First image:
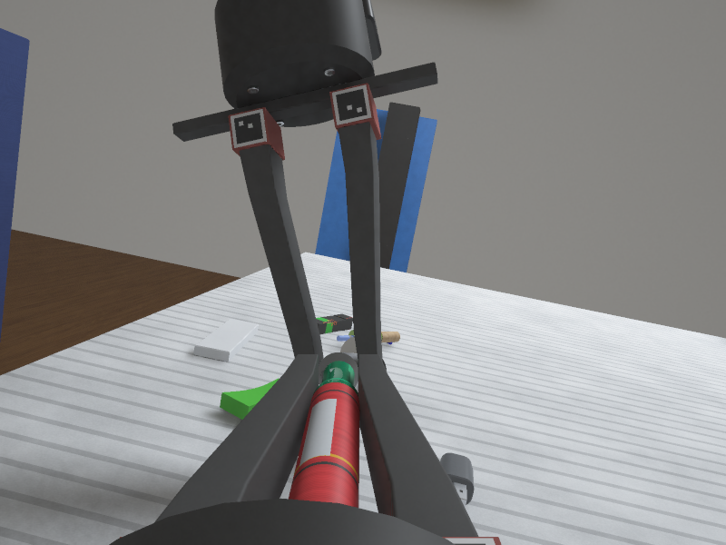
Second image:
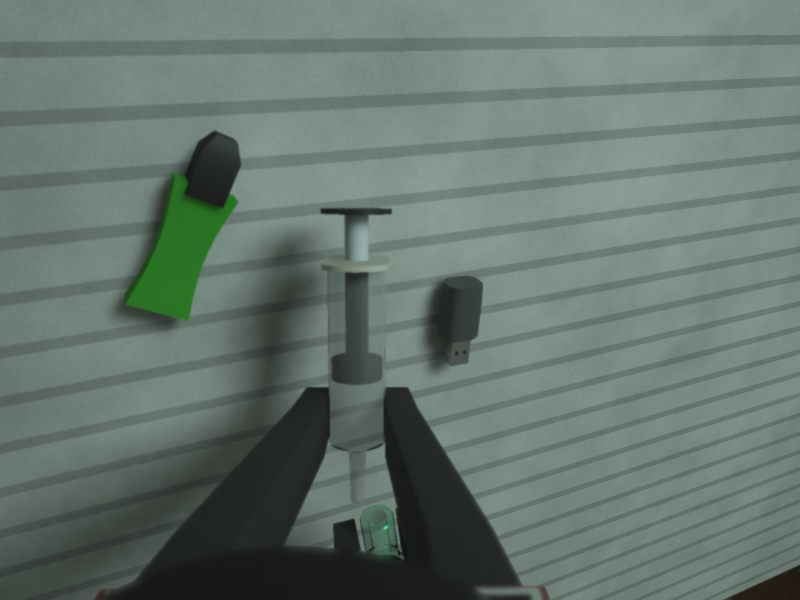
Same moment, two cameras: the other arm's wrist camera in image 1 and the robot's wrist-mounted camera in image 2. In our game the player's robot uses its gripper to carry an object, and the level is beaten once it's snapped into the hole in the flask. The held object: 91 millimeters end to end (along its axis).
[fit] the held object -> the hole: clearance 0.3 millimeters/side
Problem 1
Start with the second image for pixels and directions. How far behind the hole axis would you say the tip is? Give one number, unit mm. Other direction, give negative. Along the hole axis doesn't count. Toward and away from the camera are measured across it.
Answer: 2
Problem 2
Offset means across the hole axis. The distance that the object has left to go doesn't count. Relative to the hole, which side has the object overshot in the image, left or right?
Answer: Left
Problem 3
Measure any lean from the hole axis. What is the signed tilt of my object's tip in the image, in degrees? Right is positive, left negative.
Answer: -9°
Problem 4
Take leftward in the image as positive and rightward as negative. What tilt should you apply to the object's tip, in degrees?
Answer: -9°
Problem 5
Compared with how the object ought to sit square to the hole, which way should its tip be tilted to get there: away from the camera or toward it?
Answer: Away from the camera
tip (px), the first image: (326, 375)
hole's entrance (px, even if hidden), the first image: (339, 375)
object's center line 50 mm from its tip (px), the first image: (352, 372)
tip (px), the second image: (357, 499)
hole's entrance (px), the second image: (376, 516)
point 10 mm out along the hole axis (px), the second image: (372, 494)
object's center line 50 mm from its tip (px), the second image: (356, 345)
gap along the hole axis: 7 mm
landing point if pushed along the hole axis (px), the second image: (360, 514)
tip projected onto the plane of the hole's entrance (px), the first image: (325, 381)
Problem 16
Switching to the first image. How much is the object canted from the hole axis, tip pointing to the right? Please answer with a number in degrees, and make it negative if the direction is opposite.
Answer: -12
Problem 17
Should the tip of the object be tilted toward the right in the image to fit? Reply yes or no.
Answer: yes
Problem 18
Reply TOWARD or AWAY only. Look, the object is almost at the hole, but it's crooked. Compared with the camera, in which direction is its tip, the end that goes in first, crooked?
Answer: TOWARD
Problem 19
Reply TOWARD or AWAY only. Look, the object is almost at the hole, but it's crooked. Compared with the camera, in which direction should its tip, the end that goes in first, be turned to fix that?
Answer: AWAY
